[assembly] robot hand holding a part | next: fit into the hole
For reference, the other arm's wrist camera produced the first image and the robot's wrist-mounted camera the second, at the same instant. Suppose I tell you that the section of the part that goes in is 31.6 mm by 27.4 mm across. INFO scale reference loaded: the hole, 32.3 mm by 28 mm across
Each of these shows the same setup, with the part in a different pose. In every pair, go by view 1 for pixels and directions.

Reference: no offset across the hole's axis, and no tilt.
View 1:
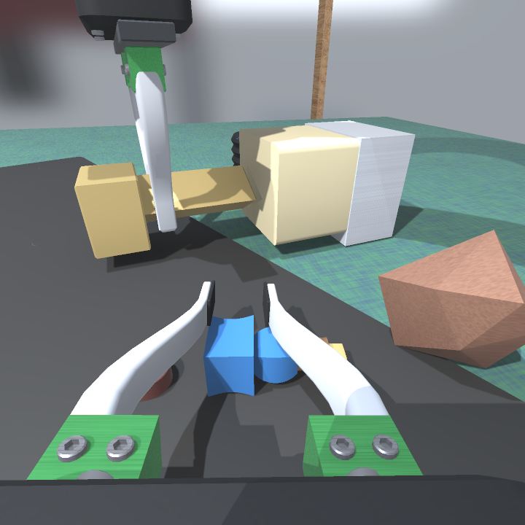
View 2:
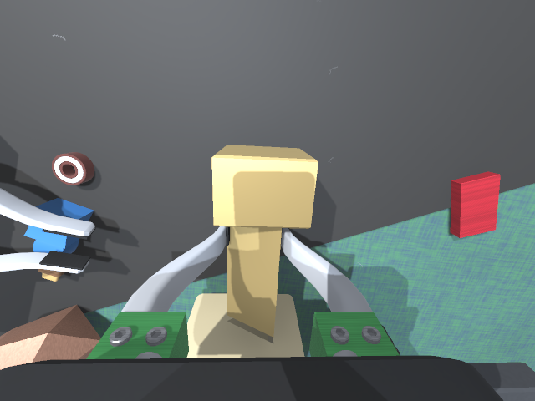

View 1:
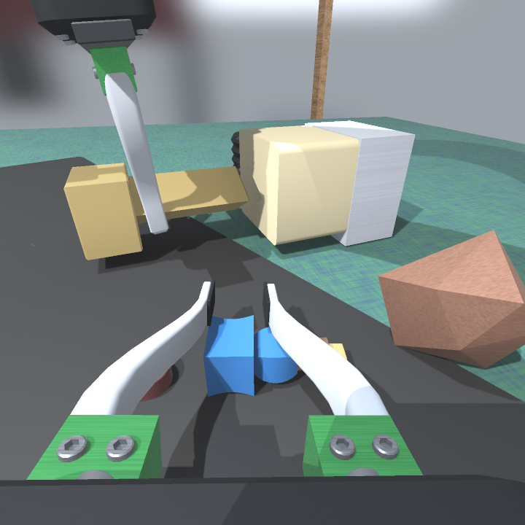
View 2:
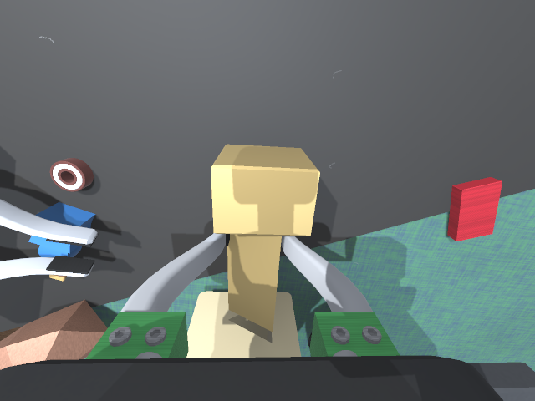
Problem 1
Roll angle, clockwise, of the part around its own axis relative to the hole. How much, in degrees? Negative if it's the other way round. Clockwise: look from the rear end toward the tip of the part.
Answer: 0
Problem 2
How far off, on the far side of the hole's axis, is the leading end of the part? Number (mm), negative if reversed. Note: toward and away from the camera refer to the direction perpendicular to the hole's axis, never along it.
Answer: 0.0
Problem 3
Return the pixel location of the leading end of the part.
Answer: [241, 192]
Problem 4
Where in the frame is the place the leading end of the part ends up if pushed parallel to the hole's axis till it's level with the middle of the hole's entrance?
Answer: [252, 190]
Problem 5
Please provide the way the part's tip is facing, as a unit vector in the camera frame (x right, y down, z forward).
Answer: [0.93, -0.19, 0.33]
